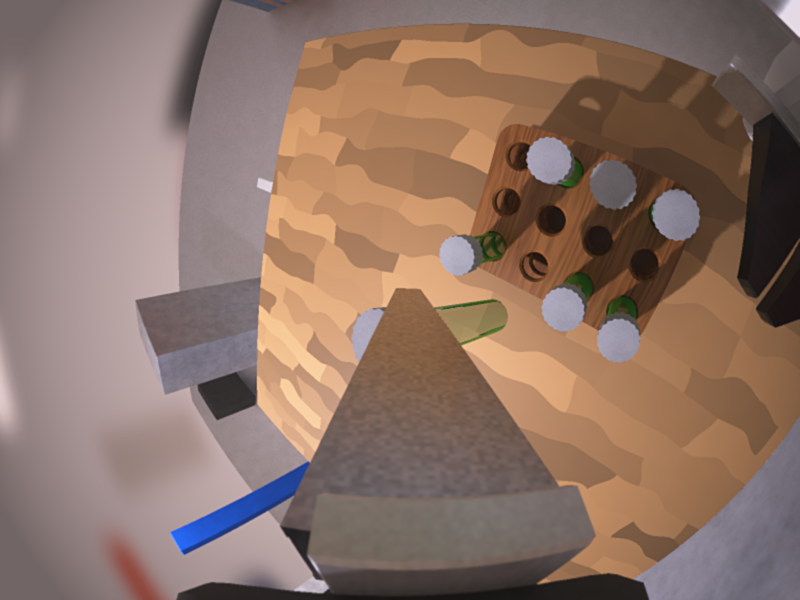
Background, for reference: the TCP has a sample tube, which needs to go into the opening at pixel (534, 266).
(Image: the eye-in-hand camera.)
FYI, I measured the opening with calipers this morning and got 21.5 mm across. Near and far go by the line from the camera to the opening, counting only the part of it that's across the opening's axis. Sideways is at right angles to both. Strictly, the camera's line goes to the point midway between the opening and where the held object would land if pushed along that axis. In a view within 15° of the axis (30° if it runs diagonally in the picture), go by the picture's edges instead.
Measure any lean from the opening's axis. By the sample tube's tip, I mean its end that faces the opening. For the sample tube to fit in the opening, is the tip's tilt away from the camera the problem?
Yes

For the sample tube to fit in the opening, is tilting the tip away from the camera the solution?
No

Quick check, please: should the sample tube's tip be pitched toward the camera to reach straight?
Yes

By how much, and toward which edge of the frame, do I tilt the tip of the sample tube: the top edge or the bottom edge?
8° toward the top edge

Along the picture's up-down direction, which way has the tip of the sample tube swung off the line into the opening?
Downward

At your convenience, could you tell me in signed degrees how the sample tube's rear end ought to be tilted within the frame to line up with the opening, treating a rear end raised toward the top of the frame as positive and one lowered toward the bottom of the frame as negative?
-8°

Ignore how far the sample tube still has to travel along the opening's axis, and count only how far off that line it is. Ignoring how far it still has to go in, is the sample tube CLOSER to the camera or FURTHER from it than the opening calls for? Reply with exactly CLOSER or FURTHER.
FURTHER

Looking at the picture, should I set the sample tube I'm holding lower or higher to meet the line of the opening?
higher
